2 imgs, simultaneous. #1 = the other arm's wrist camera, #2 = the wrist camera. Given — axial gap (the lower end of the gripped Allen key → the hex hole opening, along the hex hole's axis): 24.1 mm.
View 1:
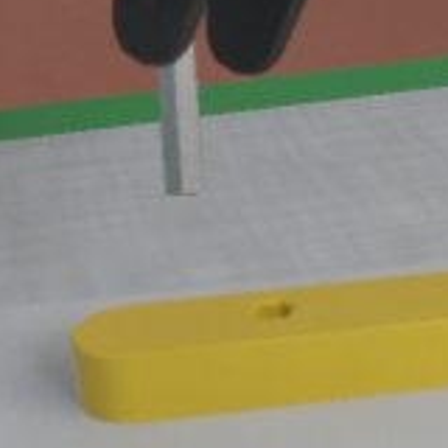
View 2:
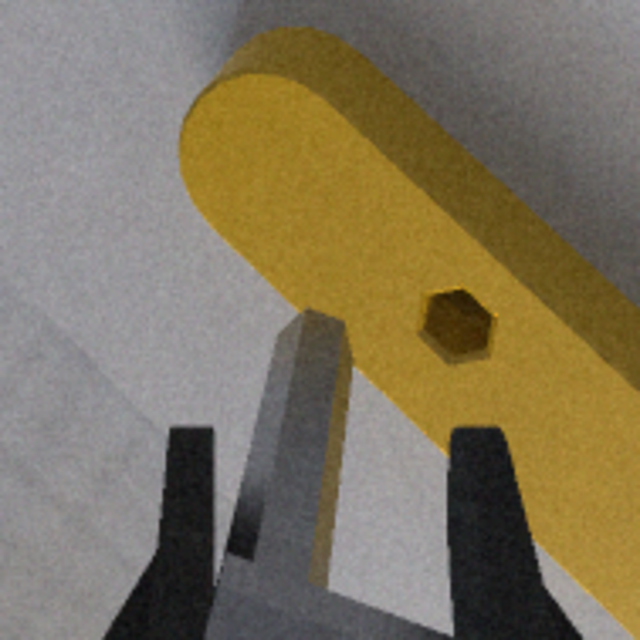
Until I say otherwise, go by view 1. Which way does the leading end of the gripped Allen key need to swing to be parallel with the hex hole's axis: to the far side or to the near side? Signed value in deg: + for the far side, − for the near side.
14
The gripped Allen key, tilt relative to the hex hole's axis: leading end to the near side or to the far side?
near side
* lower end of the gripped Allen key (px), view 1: (184, 194)
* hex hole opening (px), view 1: (271, 309)
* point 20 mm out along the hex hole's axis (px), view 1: (262, 211)
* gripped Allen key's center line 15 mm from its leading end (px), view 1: (179, 111)
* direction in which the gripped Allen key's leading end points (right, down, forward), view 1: [0.02, 0.97, 0.24]
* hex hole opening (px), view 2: (456, 325)
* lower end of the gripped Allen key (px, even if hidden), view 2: (315, 345)
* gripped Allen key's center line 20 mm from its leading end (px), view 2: (297, 447)
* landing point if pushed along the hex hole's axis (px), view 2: (373, 226)
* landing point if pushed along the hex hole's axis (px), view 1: (198, 313)
